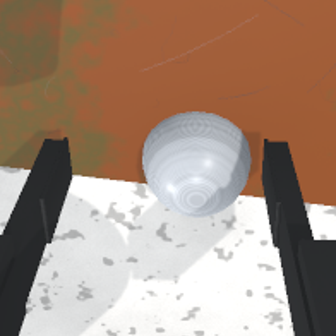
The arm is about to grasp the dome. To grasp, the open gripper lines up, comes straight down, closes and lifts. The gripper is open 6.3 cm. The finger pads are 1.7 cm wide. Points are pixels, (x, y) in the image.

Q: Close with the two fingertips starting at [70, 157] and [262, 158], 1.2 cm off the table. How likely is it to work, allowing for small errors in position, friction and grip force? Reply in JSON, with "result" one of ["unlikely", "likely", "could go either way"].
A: {"result": "could go either way"}
